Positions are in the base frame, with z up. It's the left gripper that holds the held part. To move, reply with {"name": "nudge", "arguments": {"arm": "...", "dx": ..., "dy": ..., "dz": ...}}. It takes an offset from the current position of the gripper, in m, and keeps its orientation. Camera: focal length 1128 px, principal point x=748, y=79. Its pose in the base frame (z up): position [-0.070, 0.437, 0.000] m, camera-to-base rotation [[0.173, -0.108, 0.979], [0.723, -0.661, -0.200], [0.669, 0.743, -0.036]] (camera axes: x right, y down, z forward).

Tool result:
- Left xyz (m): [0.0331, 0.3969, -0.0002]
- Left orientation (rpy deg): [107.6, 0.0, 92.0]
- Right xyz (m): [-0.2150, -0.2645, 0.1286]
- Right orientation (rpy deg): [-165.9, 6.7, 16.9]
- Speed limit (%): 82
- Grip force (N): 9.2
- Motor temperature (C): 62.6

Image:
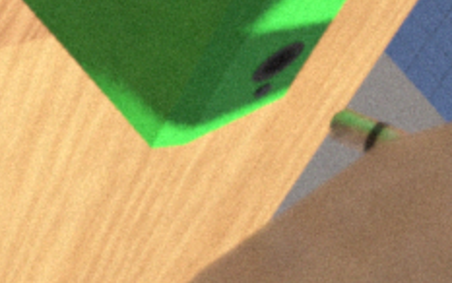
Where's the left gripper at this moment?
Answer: [0.0331, 0.3969, -0.0002]
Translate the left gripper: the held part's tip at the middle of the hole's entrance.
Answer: {"name": "nudge", "arguments": {"arm": "left", "dx": 0.0016, "dy": -0.0012, "dz": -0.0088}}
